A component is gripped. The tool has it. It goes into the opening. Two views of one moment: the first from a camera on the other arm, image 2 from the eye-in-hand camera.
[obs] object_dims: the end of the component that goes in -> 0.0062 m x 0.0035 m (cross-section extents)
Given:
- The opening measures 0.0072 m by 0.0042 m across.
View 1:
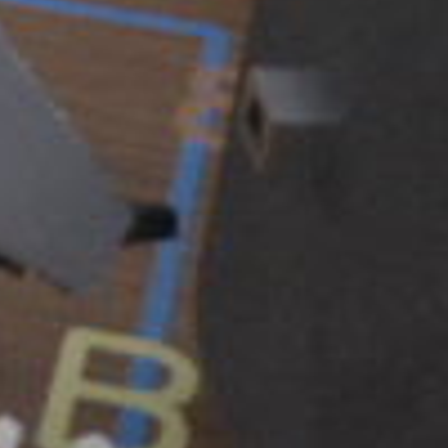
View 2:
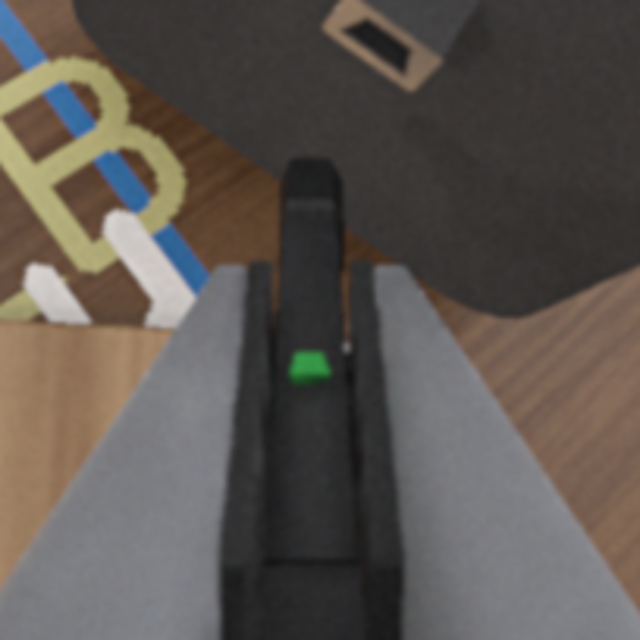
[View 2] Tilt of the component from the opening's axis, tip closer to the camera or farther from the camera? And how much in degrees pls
farther, 12.6 degrees
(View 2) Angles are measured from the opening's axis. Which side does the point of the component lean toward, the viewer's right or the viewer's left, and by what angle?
The viewer's left, 26.6°
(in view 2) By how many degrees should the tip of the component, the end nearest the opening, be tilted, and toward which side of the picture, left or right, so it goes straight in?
26.6° to the right
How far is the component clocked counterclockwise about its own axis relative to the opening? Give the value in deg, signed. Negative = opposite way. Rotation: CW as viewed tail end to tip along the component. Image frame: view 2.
23.9
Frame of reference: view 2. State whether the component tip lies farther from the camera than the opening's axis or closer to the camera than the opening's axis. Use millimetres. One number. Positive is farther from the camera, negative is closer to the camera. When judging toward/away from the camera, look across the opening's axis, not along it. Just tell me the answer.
12
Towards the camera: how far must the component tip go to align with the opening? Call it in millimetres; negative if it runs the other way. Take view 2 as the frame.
12
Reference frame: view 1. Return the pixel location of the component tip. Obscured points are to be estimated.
[165, 218]
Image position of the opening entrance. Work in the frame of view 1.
[255, 122]
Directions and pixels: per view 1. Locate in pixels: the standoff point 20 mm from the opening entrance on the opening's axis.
[76, 123]
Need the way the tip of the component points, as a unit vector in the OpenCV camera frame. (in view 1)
[0.80, -0.18, 0.58]
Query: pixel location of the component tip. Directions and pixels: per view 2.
[311, 167]
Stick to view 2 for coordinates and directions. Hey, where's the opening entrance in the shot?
[380, 44]
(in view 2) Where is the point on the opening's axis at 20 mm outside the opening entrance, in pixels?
[271, 210]
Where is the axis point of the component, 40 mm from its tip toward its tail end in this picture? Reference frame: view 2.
[311, 597]
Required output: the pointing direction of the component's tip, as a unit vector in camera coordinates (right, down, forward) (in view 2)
[0.00, -0.80, 0.60]
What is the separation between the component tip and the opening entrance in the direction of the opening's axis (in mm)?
9 mm
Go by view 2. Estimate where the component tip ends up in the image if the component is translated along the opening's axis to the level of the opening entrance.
[353, 102]
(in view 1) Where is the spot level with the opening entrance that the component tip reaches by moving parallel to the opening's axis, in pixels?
[239, 217]
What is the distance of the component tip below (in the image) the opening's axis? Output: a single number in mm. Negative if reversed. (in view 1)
10
